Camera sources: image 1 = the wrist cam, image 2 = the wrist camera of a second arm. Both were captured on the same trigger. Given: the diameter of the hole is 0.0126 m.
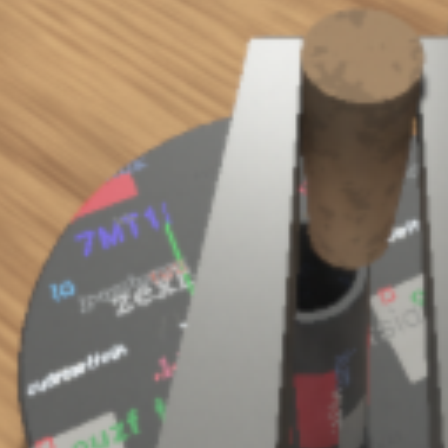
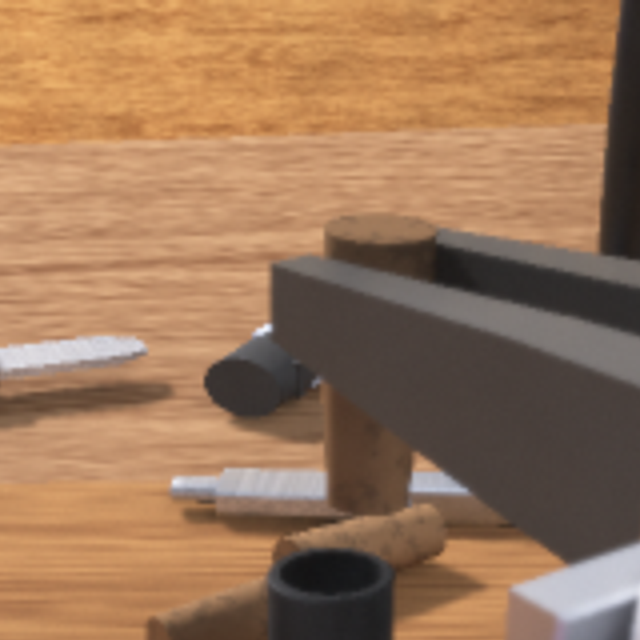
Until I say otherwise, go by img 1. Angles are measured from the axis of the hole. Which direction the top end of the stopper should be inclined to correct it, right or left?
It should be inclined to the left.
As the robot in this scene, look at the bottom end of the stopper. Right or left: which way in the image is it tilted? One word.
left
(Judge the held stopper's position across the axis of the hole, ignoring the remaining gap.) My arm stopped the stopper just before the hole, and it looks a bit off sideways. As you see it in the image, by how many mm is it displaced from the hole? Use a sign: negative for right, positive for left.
-5 mm
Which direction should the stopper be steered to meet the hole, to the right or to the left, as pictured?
It should be steered to the left.
